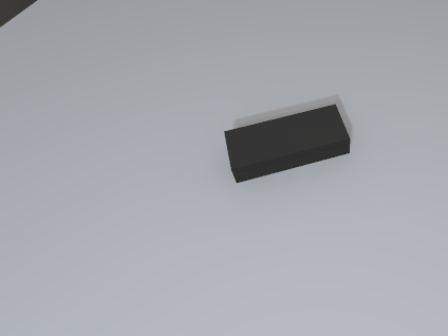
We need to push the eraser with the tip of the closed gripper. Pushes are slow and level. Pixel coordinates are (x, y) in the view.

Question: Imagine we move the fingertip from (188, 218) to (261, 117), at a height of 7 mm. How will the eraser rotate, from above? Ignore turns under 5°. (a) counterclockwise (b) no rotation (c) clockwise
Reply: c
